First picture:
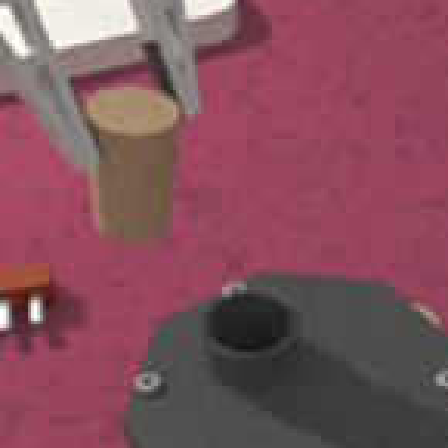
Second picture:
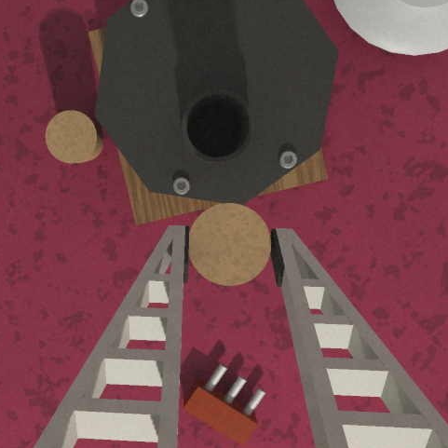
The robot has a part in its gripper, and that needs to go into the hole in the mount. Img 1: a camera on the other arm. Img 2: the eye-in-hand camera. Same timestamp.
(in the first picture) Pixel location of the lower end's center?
(132, 221)
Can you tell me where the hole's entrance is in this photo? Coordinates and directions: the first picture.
(250, 322)
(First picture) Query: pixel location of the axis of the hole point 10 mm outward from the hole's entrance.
(247, 295)
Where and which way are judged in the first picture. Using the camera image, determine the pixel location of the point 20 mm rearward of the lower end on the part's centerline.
(132, 157)
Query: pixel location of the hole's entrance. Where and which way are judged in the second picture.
(217, 125)
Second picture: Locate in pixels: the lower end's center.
(237, 237)
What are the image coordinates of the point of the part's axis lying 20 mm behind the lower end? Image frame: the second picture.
(232, 241)
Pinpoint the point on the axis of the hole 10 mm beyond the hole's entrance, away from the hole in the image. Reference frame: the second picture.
(219, 123)
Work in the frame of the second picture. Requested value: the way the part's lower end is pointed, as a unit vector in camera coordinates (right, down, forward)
[0.22, -0.09, 0.97]
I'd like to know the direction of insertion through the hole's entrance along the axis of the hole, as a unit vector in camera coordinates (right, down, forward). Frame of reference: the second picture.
[0.07, -0.13, 0.99]
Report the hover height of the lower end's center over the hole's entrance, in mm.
16
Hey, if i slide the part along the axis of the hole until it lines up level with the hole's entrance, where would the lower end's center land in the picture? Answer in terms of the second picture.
(233, 232)
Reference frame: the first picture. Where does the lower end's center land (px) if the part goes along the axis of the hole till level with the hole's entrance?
(141, 266)
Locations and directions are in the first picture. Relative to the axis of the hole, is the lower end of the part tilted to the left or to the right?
Left
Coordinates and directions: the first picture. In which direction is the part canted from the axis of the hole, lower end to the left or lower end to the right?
Left
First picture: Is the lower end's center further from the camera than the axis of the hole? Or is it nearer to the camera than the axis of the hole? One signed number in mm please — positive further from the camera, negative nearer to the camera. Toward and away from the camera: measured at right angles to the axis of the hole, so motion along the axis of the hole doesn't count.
29
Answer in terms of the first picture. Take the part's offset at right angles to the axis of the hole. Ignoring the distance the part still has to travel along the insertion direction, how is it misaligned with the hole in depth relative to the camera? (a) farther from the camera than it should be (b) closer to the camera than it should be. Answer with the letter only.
a
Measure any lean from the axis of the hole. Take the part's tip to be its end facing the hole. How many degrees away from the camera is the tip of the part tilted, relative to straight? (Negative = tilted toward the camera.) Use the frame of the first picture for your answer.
-3°
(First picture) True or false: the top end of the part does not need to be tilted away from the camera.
True
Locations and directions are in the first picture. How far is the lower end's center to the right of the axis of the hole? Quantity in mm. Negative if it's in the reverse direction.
-28
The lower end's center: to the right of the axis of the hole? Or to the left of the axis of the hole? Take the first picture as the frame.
Left
